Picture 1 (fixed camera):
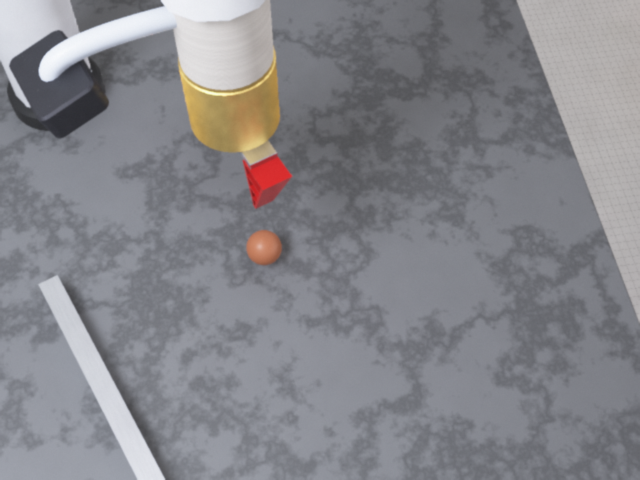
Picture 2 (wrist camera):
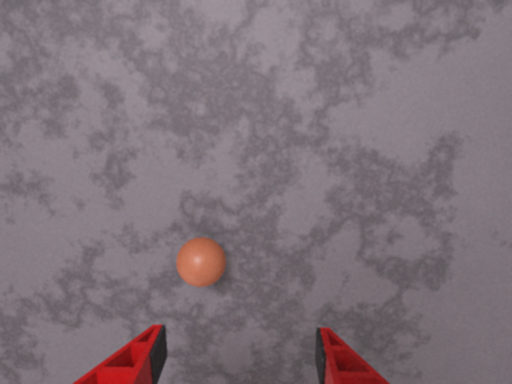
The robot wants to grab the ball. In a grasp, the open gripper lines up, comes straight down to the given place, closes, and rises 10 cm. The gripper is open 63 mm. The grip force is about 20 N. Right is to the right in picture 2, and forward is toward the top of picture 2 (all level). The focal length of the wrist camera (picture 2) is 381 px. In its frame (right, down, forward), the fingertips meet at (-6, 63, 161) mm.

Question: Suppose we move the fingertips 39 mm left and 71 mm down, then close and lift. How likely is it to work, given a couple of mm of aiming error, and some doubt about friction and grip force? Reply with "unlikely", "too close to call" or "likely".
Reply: likely

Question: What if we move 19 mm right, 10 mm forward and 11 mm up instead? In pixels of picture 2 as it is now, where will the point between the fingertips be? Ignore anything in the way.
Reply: (288, 340)

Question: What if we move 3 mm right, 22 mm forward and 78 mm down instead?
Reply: (254, 227)
